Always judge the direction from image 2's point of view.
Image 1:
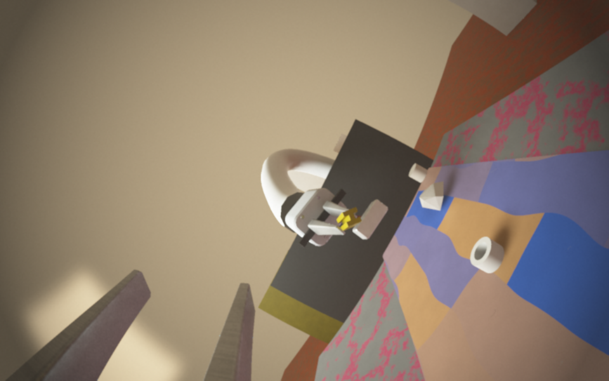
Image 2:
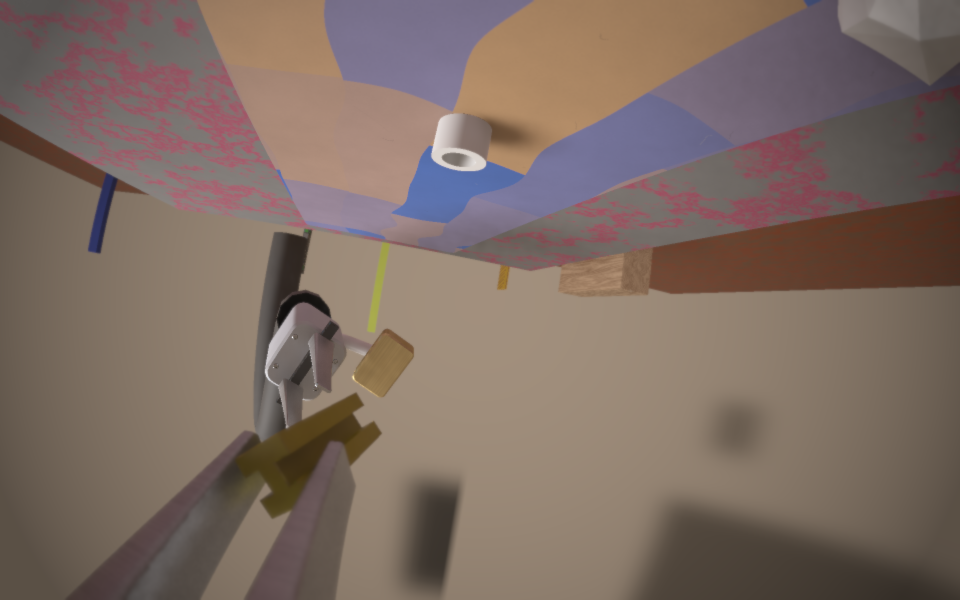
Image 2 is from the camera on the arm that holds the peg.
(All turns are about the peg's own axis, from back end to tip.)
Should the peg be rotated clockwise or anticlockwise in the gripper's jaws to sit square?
clockwise
